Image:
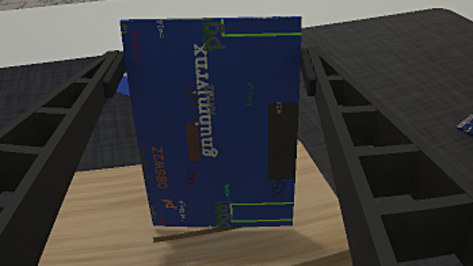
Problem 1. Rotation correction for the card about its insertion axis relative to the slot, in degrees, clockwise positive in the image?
-15.0
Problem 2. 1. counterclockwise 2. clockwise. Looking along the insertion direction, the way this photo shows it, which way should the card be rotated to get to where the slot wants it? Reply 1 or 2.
1
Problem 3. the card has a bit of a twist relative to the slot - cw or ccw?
cw
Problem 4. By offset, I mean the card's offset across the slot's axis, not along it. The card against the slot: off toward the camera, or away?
toward the camera
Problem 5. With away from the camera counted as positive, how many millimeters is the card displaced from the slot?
-1 mm
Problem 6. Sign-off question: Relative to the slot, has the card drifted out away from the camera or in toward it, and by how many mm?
In toward the camera, 1 mm
